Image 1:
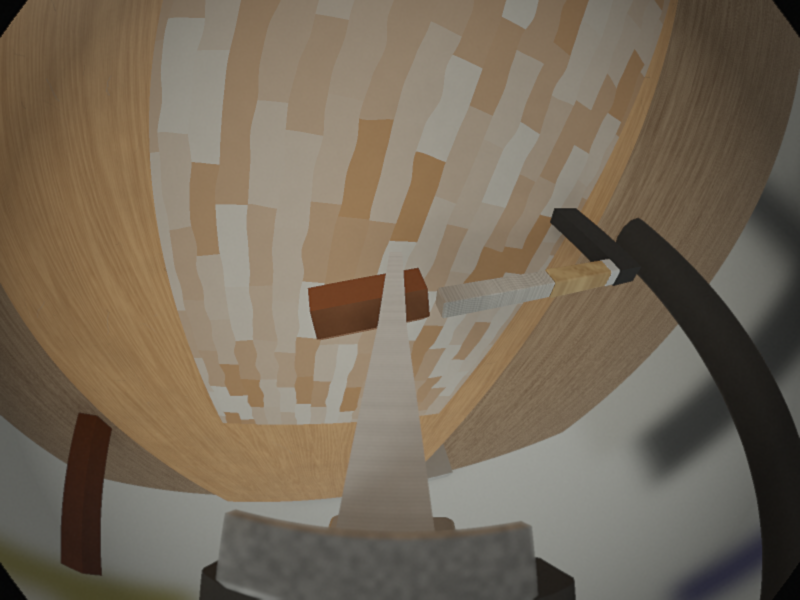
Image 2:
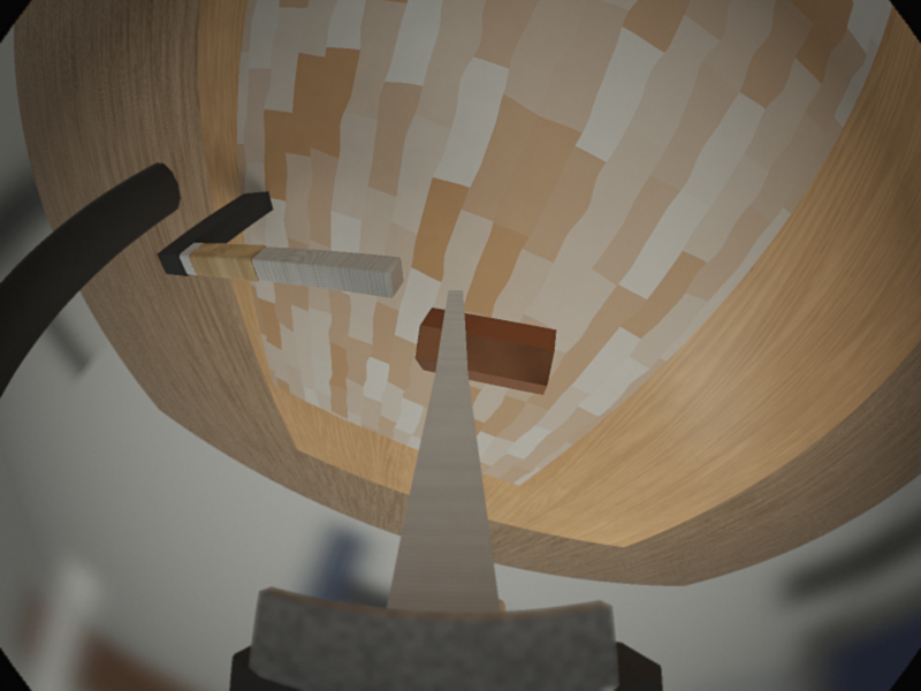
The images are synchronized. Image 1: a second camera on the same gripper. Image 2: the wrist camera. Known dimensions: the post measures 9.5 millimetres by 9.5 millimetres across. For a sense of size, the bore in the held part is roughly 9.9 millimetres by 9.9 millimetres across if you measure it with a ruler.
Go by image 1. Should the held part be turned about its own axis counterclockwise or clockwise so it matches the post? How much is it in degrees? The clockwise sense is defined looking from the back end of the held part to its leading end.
Clockwise, 23°
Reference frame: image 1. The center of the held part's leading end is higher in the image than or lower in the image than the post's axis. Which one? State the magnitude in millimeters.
Higher, 4.5 mm
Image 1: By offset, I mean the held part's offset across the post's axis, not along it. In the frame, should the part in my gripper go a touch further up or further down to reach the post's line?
down
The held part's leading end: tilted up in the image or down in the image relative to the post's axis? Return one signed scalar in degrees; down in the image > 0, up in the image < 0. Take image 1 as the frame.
-1
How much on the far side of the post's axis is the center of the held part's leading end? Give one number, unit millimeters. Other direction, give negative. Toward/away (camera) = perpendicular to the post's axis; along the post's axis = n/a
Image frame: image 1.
-16.7
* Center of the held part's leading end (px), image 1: [421, 294]
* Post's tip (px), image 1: [439, 303]
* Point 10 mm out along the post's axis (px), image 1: [416, 307]
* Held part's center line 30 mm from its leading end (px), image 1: [335, 310]
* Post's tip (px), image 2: [397, 277]
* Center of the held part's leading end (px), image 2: [426, 339]
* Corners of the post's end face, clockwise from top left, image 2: [401, 259], [403, 281], [393, 296], [390, 273]
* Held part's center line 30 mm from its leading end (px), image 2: [524, 358]
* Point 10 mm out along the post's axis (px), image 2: [428, 282]
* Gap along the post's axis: 11.1 mm
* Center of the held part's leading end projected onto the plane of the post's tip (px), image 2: [392, 332]
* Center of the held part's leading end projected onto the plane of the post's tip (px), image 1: [451, 289]
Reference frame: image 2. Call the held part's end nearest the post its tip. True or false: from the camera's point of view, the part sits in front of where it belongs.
False
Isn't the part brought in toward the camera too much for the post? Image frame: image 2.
No
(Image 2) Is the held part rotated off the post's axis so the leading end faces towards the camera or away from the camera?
Away
